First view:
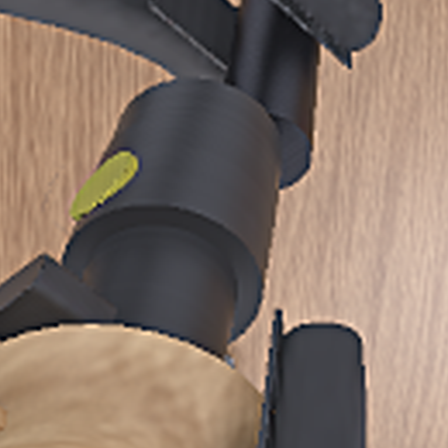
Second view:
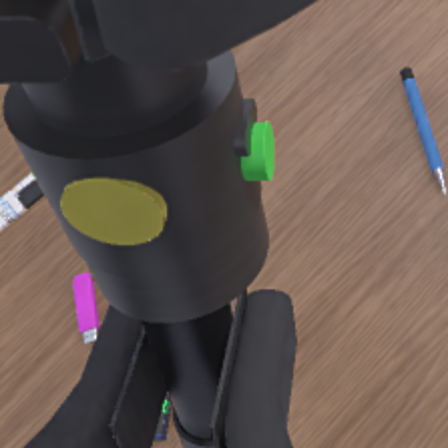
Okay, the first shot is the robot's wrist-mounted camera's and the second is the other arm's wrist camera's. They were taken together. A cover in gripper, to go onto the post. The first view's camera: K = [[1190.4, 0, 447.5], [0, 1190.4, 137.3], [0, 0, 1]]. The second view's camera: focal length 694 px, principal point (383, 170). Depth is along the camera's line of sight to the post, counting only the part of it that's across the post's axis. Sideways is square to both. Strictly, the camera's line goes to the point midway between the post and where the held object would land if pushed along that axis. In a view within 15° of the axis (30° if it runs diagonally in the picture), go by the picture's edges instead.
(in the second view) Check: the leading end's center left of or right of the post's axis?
Right
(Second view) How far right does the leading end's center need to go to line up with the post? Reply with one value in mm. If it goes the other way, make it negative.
-1.9
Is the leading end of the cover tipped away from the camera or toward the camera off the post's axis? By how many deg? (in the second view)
Away, 3°
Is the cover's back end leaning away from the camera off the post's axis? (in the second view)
No
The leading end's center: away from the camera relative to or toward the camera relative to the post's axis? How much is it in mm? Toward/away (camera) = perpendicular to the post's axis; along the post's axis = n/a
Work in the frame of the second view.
Toward, 7.5 mm
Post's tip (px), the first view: (262, 153)
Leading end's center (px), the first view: (199, 148)
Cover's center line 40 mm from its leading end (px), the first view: (136, 376)
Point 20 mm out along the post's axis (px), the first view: (247, 261)
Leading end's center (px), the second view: (184, 250)
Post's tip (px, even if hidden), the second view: (158, 219)
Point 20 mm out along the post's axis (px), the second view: (119, 93)
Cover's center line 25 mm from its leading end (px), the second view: (126, 90)
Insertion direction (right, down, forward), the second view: [0.00, 0.75, 0.66]
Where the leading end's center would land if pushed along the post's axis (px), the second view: (185, 254)
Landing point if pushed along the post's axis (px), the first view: (200, 144)
